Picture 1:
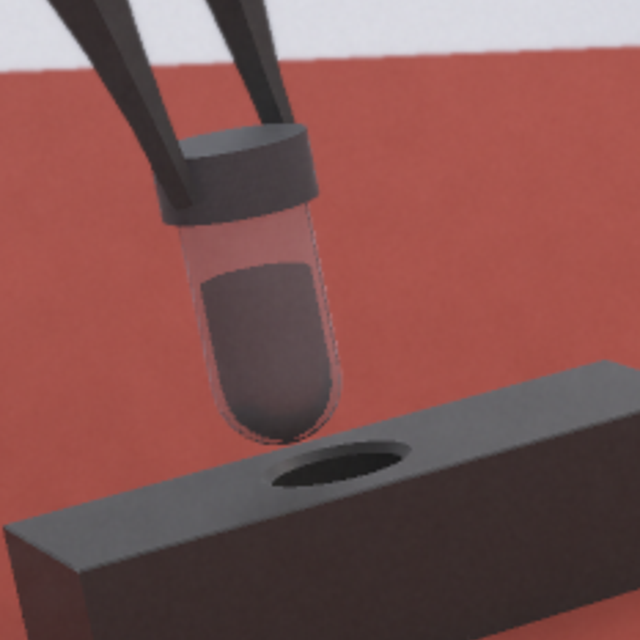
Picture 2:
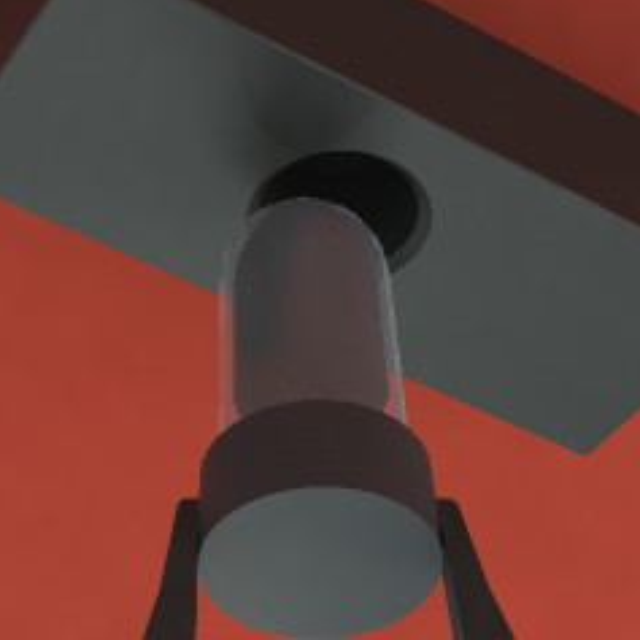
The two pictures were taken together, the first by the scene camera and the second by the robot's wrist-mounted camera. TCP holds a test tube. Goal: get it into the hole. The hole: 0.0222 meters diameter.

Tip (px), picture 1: [289, 441]
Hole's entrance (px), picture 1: [336, 463]
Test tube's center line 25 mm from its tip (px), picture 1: [259, 297]
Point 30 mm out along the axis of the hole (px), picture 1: [301, 291]
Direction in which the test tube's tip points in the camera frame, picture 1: [0.14, 0.96, 0.24]
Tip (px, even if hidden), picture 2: [301, 225]
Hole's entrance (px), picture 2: [338, 220]
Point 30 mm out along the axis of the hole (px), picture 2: [353, 392]
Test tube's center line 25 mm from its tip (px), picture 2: [309, 370]
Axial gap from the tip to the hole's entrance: 0.6 cm
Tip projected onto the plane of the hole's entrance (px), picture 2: [300, 196]
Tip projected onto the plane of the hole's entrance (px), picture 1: [295, 473]

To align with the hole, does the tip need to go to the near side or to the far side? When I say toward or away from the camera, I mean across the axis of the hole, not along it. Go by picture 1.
Far side

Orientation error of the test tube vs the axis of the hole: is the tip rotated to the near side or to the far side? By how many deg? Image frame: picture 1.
0 deg

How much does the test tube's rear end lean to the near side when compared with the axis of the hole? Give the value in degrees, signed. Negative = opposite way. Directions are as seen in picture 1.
0

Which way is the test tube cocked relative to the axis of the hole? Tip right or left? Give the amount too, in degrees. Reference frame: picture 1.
0 deg

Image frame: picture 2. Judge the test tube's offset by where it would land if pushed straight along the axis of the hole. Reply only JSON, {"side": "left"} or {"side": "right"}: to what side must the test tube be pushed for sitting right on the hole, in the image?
{"side": "right"}

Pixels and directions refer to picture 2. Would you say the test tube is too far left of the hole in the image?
Yes

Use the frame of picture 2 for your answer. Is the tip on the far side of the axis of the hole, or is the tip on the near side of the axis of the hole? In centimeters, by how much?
Near side, 0.5 cm

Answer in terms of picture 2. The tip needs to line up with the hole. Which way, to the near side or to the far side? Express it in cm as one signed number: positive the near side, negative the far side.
-0.5
